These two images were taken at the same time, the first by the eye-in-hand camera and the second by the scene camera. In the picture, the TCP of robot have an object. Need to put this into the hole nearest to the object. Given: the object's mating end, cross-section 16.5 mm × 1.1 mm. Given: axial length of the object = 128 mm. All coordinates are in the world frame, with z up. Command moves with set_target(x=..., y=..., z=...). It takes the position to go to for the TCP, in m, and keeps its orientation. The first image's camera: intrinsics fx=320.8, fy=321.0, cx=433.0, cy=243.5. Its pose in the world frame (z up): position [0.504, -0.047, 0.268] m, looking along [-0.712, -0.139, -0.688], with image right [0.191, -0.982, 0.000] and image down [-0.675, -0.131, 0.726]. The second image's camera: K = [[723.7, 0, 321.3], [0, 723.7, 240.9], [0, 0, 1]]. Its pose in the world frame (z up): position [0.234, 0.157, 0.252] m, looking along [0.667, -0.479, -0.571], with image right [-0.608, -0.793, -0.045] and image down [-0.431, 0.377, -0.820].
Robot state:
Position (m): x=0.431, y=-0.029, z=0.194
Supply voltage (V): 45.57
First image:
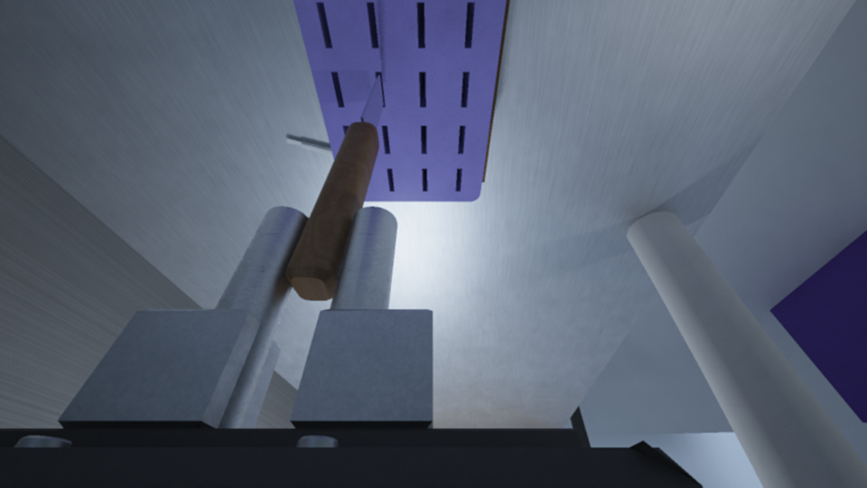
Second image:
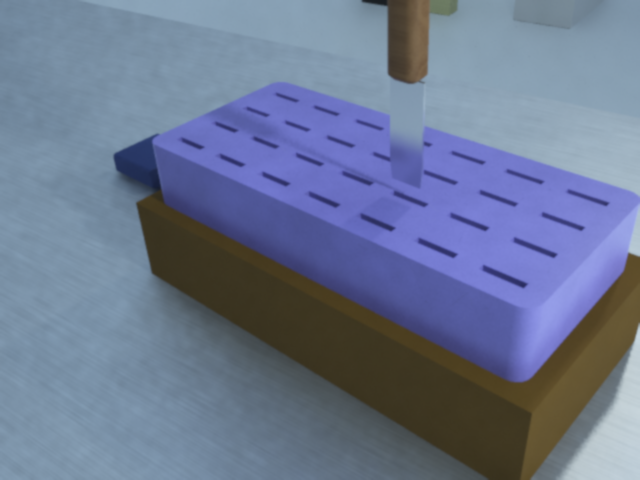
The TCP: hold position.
set_target(x=0.431, y=-0.029, z=0.194)

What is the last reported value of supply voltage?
45.57 V

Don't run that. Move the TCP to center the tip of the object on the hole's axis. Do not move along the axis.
set_target(x=0.428, y=-0.028, z=0.194)
